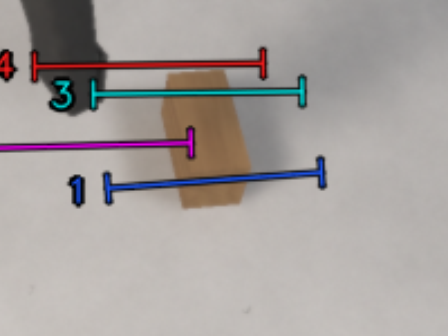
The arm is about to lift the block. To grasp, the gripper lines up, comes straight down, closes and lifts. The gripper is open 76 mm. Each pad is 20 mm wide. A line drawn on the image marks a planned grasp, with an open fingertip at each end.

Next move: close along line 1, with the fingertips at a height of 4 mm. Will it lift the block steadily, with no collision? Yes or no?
Yes
